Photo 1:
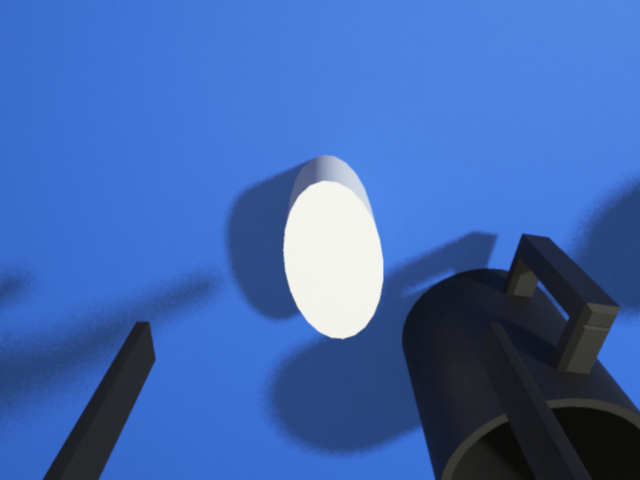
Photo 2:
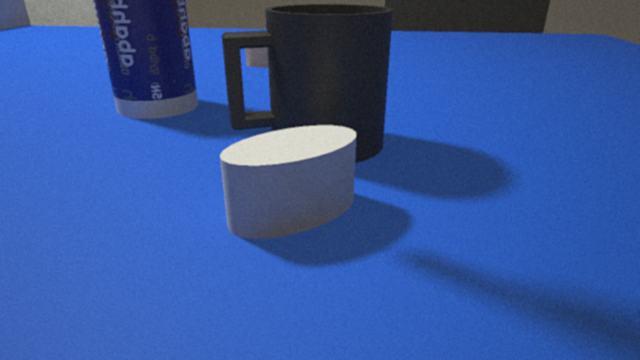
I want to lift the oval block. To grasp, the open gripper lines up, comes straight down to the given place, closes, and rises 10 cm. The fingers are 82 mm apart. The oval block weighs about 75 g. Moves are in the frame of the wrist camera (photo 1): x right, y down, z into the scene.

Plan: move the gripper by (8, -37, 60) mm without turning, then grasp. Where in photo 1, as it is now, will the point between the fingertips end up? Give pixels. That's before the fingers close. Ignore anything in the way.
(339, 208)

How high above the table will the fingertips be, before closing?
43 mm

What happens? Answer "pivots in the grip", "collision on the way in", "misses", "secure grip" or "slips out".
misses
